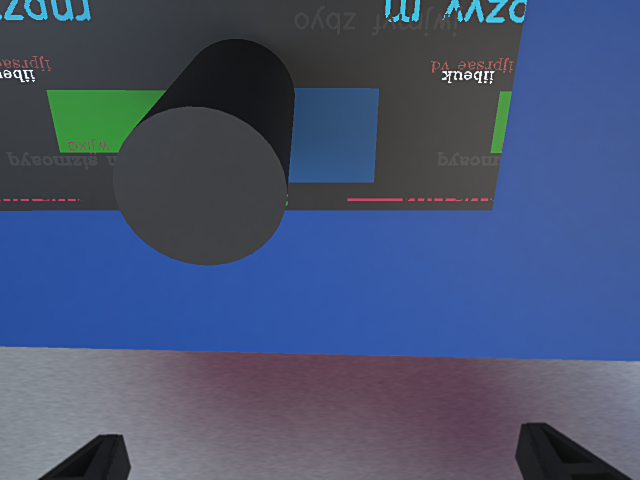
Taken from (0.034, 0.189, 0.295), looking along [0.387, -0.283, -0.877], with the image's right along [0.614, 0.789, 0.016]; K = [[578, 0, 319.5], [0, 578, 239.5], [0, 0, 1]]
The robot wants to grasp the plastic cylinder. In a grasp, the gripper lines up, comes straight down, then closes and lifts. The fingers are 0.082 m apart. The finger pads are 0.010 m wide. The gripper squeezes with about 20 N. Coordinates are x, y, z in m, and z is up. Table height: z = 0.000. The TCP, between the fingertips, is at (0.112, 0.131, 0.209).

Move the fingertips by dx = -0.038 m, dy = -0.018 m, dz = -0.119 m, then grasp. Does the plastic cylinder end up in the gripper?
Yes
